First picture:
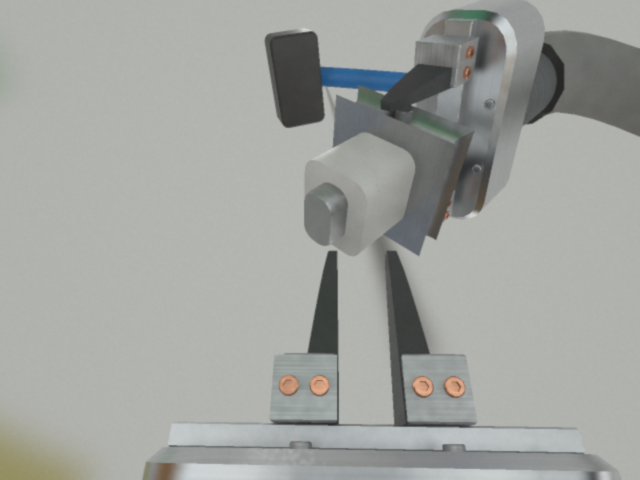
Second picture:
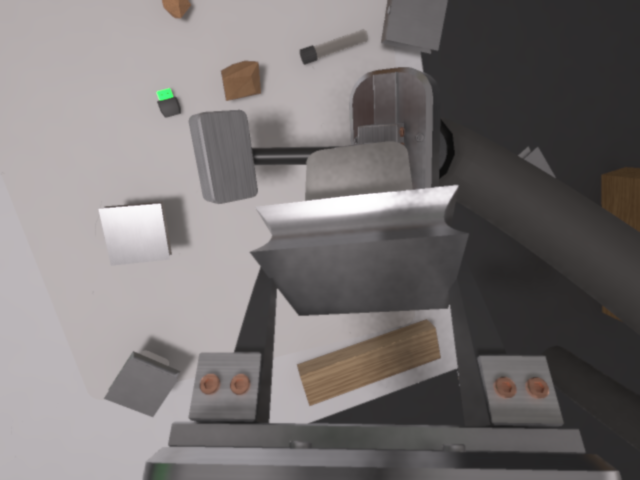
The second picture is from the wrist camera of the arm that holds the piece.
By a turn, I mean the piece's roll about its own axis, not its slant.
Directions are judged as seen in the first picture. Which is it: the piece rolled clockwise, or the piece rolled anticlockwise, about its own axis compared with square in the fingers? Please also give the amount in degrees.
Clockwise, 9 degrees

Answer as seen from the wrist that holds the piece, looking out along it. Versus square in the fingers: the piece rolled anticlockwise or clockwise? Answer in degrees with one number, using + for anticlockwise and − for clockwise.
+9

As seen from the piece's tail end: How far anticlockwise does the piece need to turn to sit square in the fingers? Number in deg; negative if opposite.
-9

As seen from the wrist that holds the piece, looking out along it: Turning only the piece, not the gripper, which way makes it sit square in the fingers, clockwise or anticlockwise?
Clockwise
